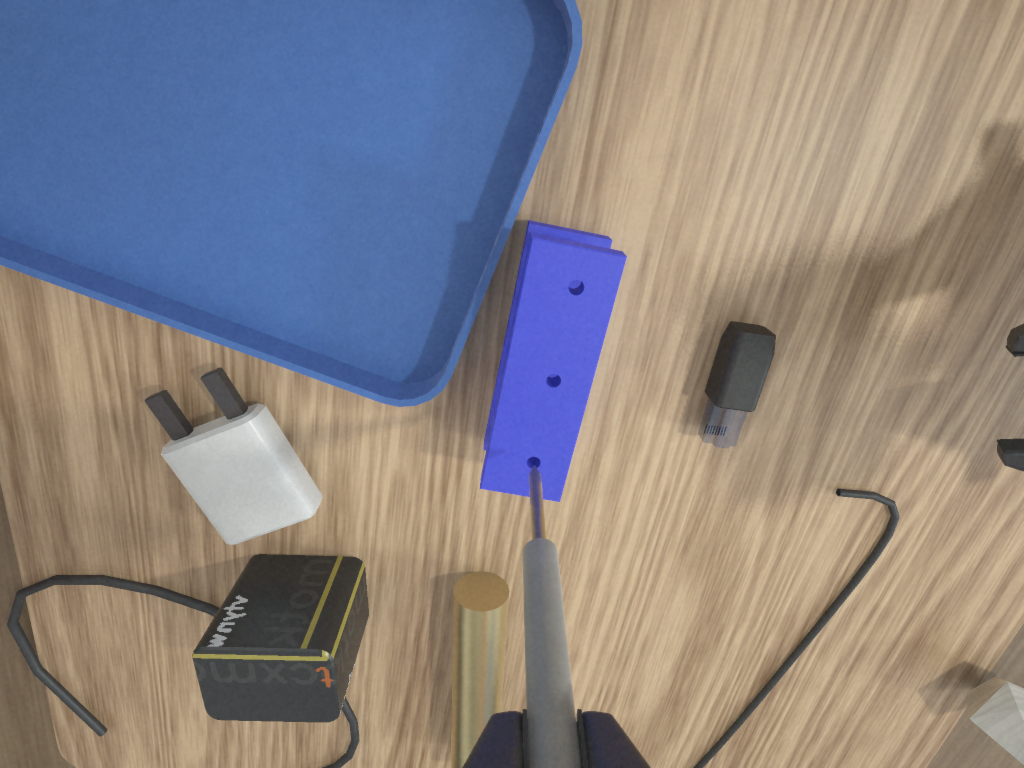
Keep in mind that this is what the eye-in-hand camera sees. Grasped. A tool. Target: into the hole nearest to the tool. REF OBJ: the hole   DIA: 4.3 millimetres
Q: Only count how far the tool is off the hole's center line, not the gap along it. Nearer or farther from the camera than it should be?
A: nearer
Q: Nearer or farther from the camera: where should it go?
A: farther
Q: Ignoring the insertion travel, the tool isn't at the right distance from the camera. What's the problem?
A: It's too close to the camera.
